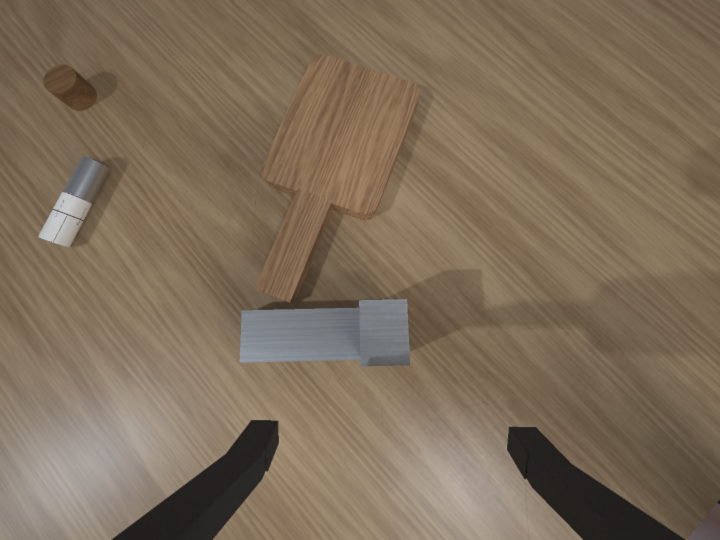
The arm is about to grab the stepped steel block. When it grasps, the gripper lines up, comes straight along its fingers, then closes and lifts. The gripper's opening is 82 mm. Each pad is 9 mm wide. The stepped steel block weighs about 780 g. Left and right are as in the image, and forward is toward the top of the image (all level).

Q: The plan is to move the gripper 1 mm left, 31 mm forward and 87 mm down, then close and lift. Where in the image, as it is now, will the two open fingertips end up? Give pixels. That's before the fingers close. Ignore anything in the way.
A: (314, 341) and (446, 344)

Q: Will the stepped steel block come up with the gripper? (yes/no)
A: yes

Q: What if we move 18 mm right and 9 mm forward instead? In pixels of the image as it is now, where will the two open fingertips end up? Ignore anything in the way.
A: (328, 405) and (556, 411)

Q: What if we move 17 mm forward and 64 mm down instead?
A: (308, 367) and (458, 370)

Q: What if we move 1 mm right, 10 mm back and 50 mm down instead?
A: (305, 426) and (471, 431)

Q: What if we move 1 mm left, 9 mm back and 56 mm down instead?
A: (304, 420) and (463, 424)

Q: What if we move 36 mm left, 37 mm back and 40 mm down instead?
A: (218, 493) and (398, 498)

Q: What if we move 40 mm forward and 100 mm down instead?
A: (318, 326) and (442, 329)

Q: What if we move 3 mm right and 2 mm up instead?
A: (285, 433) and (517, 439)

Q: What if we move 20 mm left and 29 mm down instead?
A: (249, 413) and (434, 418)
